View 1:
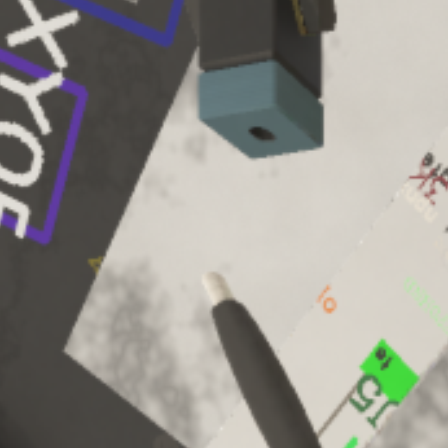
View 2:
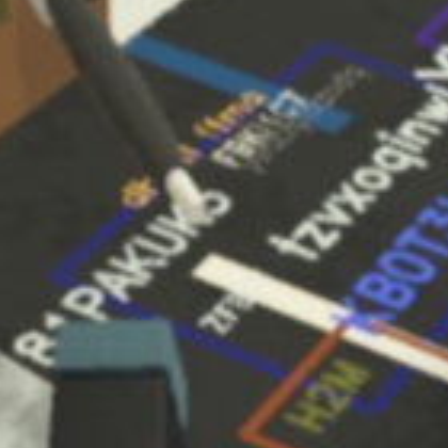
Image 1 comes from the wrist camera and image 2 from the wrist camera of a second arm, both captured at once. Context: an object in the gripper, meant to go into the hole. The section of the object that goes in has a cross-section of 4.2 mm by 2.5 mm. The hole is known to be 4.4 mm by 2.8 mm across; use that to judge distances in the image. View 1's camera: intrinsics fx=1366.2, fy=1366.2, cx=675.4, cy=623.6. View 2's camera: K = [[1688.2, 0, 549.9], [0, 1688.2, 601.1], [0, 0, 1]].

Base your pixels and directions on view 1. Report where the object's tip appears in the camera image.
[212, 278]

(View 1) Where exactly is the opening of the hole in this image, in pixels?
[262, 134]

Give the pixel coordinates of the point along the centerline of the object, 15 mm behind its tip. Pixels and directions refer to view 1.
[253, 361]

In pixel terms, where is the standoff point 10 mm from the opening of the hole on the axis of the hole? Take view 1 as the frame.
[262, 200]

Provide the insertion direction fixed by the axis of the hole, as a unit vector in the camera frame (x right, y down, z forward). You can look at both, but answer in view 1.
[-0.04, -0.99, 0.10]

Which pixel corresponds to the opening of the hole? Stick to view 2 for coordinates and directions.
[123, 356]

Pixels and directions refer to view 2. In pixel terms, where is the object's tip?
[196, 213]

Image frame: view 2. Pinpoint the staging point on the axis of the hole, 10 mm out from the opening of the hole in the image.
[127, 288]

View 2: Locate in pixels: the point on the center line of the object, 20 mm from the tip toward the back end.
[126, 103]

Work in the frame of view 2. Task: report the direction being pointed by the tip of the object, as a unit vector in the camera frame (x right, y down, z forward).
[0.52, 0.78, -0.35]

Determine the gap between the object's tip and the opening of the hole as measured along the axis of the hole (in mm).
20.9 mm

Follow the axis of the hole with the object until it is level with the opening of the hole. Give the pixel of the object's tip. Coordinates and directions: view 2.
[192, 352]

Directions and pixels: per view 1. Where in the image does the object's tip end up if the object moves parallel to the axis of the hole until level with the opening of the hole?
[212, 141]

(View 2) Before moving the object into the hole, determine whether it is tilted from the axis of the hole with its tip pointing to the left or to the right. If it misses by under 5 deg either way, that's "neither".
Right

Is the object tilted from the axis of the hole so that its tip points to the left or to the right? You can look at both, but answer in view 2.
Right

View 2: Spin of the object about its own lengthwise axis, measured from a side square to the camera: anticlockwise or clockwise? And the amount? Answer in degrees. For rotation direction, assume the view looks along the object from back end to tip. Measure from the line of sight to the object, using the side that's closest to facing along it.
Unclear from this view: probably between 12.0 deg clockwise and 24.0 deg anticlockwise. I'd look again from closer, or from another side.

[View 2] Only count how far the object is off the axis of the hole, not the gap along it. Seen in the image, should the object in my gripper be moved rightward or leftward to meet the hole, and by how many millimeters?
Leftward, 7.8 mm

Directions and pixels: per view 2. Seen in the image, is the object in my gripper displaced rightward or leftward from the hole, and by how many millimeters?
Rightward, 7.8 mm
